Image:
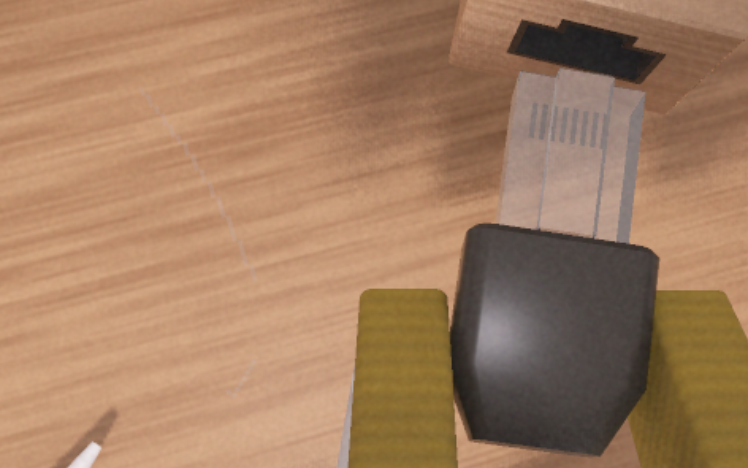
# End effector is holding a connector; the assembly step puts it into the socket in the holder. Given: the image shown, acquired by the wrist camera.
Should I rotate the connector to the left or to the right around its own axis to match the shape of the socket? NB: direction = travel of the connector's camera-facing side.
right

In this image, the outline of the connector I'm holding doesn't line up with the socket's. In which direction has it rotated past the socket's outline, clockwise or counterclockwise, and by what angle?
Counterclockwise, 4°.

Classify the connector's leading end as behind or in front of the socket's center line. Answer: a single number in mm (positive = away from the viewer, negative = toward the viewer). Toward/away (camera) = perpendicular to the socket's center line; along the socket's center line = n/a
-0.2

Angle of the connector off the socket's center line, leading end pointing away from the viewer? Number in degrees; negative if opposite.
1

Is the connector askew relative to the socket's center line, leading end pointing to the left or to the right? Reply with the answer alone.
left

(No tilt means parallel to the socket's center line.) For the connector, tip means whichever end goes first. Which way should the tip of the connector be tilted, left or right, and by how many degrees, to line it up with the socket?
Right, 3 degrees

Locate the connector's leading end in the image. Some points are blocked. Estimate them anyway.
(577, 91)

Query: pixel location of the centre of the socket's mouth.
(584, 53)

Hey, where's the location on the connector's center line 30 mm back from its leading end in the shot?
(537, 412)

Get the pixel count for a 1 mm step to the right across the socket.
10.6

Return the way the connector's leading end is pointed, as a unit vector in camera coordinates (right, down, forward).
[0.13, -0.97, 0.19]

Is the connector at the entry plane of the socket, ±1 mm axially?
no

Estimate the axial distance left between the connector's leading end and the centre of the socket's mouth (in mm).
3.9 mm

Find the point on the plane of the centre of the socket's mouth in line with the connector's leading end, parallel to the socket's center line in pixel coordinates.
(584, 52)

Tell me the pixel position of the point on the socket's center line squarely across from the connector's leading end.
(577, 92)

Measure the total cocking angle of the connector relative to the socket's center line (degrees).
3 degrees
